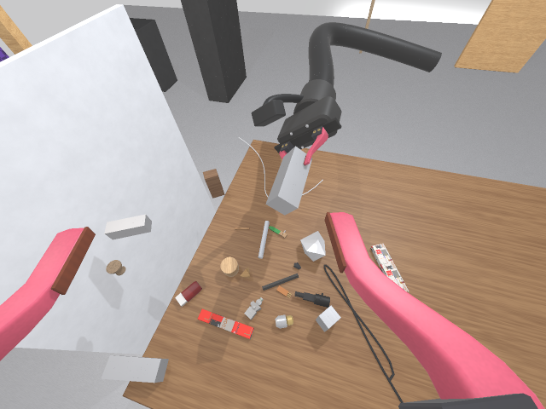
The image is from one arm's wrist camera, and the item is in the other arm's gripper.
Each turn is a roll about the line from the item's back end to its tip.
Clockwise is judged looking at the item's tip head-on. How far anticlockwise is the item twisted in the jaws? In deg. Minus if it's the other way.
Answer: +17
